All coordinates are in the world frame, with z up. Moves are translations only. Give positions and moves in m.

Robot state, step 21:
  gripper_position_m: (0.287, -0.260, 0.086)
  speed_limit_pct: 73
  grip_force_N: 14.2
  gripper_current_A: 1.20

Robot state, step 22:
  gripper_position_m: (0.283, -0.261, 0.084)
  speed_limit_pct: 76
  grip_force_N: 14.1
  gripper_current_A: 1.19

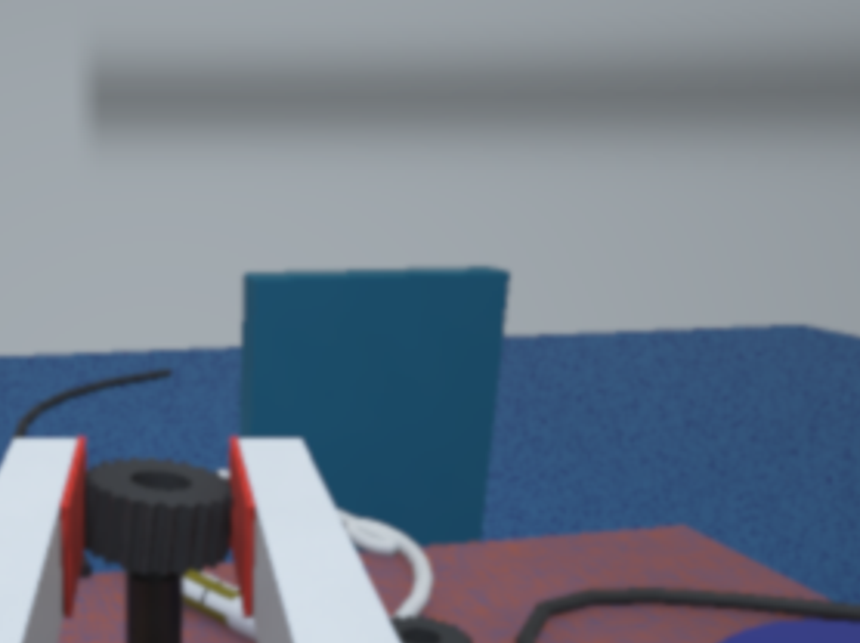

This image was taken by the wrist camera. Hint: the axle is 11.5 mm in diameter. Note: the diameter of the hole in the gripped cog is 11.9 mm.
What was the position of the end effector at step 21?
(0.287, -0.260, 0.086)
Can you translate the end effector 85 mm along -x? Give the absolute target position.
(0.198, -0.261, 0.084)
